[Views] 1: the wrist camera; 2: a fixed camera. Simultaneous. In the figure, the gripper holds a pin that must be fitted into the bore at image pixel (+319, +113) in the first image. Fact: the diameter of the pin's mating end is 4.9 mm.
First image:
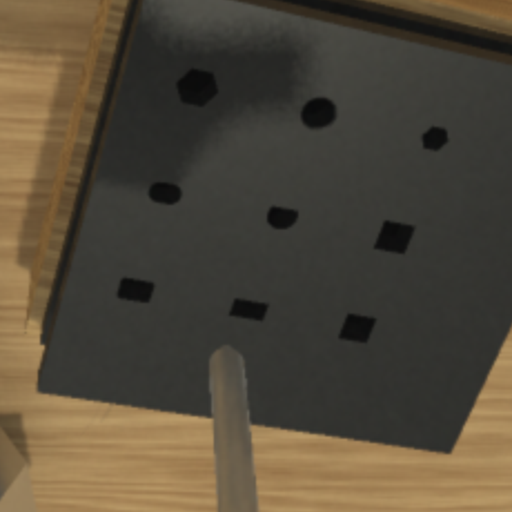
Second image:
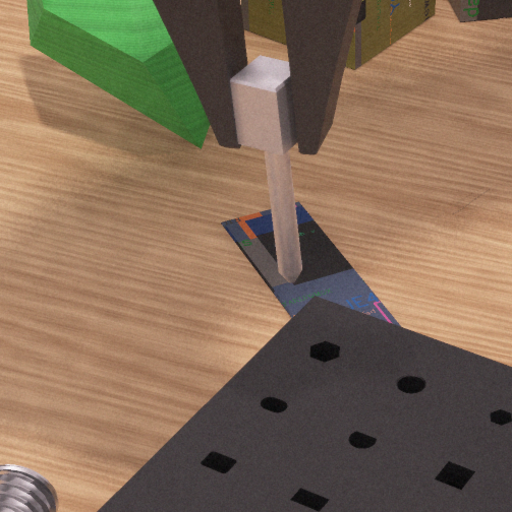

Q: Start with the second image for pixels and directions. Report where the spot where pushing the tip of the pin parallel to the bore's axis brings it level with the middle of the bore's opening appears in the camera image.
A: (294, 420)

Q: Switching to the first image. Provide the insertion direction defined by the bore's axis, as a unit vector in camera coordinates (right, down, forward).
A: [-0.09, -0.37, 0.92]

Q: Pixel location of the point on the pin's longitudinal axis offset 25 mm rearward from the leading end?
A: (236, 486)

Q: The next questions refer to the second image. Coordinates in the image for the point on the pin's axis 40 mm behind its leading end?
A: (272, 114)

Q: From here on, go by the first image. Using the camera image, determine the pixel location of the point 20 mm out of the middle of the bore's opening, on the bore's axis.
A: (347, 169)

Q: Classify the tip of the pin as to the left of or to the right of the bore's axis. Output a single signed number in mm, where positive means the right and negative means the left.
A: -26

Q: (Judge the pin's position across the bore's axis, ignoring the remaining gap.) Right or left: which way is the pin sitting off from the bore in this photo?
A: left

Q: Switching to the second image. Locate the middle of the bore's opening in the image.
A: (411, 383)

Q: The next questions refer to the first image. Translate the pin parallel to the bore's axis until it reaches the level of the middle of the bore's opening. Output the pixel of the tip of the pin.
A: (197, 209)

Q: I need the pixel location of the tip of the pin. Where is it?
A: (225, 348)

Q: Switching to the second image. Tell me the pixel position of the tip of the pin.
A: (291, 281)

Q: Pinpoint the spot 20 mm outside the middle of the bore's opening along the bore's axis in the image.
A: (413, 313)

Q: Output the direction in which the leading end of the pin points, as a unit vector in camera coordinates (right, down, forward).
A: [0.04, 0.82, 0.57]

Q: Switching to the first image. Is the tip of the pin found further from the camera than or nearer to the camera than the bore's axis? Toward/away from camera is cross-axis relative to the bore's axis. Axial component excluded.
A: Further

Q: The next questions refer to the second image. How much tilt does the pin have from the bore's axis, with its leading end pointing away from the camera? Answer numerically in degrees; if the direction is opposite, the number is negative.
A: -1

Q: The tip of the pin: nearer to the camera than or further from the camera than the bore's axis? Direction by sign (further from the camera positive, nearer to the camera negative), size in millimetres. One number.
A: -12
